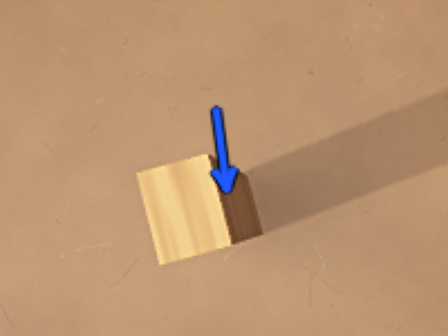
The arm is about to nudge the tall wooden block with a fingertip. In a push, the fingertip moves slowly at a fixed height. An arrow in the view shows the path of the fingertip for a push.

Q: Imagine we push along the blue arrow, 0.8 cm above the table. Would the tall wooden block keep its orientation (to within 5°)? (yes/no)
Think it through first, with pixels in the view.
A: The push goes from [216, 110] to [226, 188].
In the view, it goes mostly down.
The center of mass is at [213, 210]. Projected to the push's height, it's at [230, 211].
The push's line passes through the center of mass.
Pushing down, through the center of mass, slides it with almost no turn.
Answer: yes
